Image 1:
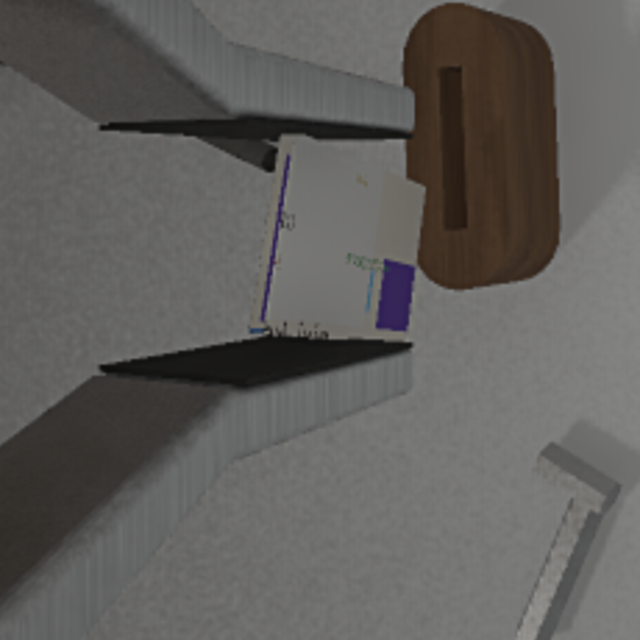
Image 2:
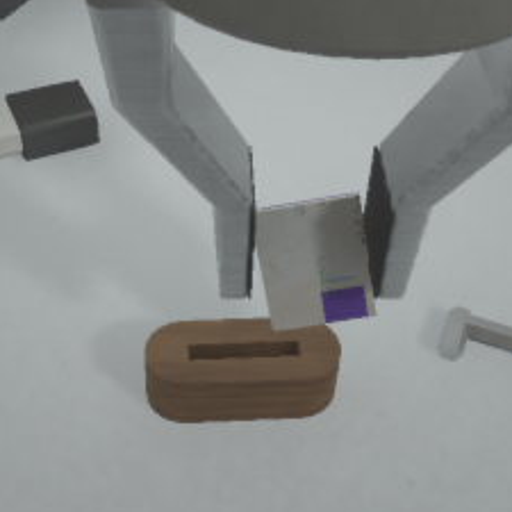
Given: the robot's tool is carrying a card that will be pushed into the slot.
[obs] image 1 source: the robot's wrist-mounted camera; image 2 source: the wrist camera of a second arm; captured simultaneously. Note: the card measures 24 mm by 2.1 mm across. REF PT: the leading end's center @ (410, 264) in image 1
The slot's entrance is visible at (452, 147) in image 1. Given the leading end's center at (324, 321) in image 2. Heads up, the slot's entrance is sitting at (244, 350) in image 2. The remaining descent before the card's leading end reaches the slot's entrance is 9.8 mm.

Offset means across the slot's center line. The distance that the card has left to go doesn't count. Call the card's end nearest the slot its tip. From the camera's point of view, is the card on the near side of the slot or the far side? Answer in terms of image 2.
The far side.

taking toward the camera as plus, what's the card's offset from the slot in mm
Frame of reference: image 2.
-2.8 mm
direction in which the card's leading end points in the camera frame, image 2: [0.19, 0.85, 0.49]
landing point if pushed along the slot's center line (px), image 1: (452, 259)
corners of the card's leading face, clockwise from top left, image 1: (413, 187), (426, 187), (406, 344), (393, 344)
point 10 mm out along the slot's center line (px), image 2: (245, 321)
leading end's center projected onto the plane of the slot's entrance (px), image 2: (320, 349)
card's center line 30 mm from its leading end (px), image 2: (305, 210)

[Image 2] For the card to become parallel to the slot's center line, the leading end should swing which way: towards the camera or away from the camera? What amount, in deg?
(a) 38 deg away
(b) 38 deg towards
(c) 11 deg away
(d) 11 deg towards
c

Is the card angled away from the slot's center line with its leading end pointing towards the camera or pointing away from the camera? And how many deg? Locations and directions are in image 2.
towards, 11 deg
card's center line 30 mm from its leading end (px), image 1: (283, 232)

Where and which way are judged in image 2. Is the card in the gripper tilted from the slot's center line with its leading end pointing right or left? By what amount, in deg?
right, 13 deg

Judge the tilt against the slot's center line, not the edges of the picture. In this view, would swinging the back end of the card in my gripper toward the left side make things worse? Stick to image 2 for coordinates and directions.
Yes
